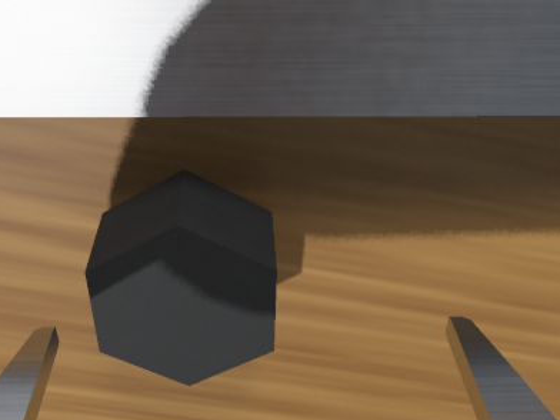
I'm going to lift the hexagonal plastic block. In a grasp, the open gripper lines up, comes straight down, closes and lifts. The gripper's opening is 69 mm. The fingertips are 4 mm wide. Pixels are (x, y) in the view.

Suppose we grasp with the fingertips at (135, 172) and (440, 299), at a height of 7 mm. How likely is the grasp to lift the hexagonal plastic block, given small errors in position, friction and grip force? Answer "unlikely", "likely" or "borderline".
unlikely
